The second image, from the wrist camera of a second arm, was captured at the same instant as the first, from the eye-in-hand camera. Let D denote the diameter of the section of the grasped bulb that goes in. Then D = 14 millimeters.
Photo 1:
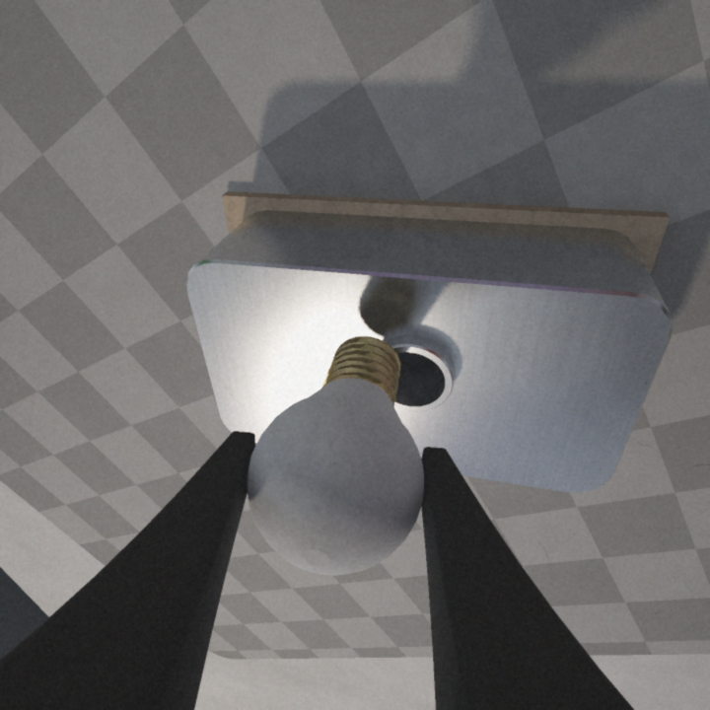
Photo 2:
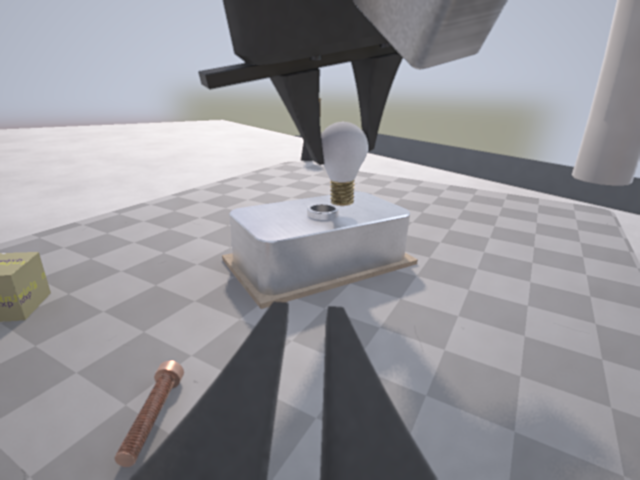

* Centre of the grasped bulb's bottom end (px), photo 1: (367, 362)
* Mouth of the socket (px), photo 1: (410, 380)
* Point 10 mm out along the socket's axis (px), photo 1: (402, 411)
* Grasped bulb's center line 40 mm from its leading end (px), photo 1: (321, 534)
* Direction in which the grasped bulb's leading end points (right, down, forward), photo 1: [0.18, -0.58, 0.79]
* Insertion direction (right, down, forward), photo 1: [0.23, -0.58, 0.78]
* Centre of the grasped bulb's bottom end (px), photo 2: (342, 202)
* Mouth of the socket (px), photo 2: (323, 208)
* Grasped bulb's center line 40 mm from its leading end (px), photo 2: (342, 129)
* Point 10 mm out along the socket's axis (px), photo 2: (323, 191)
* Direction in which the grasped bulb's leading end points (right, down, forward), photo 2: [0.02, 0.90, 0.43]
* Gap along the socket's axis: 4 mm
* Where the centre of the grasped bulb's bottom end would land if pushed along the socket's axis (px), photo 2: (341, 209)
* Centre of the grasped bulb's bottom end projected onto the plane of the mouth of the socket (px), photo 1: (371, 350)

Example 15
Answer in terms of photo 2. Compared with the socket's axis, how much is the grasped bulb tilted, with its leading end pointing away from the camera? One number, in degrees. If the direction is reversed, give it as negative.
2

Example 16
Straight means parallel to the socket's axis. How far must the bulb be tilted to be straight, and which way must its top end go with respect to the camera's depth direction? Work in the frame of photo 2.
2 degrees, top end away from the camera

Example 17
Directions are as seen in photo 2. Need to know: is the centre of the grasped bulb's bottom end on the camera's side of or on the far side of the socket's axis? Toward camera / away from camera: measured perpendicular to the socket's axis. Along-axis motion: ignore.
Camera's side

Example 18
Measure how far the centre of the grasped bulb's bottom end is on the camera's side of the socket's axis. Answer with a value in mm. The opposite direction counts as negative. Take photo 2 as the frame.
1

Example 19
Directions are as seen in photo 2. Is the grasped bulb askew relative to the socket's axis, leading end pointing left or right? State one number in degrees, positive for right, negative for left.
3

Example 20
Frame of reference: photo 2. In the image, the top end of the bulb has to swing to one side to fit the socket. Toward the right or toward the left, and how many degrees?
Toward the right, 3°

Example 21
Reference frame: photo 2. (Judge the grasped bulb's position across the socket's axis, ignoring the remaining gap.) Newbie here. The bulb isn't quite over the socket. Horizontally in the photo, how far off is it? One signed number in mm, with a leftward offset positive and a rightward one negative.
-11 mm

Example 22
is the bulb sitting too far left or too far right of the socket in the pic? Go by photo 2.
too far right
